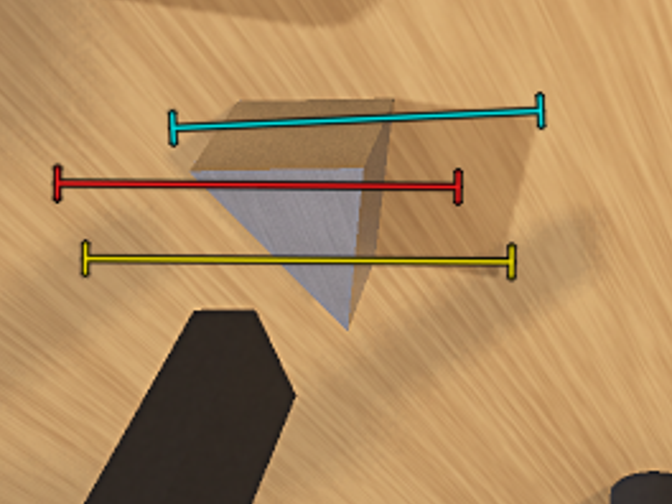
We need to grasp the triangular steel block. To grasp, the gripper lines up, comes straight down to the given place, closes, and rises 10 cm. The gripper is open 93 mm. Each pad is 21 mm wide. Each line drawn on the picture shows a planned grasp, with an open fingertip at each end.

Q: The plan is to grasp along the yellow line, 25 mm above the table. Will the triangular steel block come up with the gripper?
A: No
